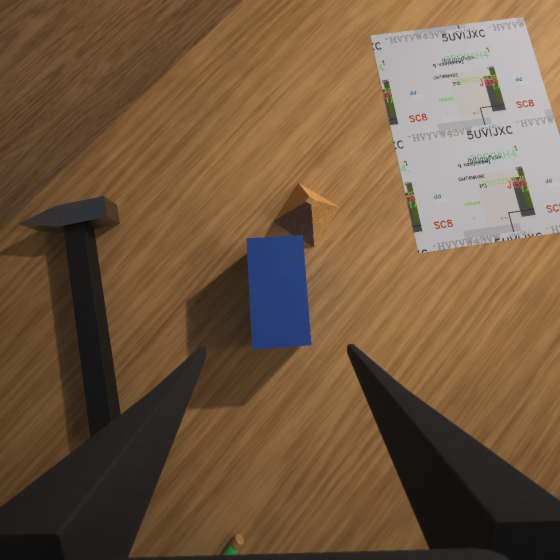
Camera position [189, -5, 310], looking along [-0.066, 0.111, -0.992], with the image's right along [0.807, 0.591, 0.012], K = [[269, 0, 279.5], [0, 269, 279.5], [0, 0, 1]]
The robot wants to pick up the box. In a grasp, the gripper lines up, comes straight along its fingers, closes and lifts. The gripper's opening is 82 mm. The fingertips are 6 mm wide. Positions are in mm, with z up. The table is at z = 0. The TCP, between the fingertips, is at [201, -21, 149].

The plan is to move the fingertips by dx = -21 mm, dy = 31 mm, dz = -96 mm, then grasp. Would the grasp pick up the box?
No.

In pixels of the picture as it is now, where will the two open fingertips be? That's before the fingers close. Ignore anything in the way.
[235, 296] and [321, 295]

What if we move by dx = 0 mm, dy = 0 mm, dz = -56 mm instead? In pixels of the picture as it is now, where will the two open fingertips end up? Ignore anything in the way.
[224, 341] and [328, 339]

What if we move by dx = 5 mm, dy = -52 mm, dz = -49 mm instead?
[186, 404] and [296, 402]

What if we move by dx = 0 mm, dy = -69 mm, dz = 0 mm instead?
[129, 453] and [277, 449]

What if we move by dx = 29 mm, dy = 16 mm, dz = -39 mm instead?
[265, 348] and [378, 347]

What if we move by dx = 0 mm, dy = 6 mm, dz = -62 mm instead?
[230, 334] and [331, 332]

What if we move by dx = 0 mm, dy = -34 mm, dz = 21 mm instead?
[152, 414] and [318, 411]

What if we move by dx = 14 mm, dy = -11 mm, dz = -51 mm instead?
[229, 364] and [336, 362]

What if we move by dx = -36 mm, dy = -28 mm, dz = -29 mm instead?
[151, 347] and [271, 345]
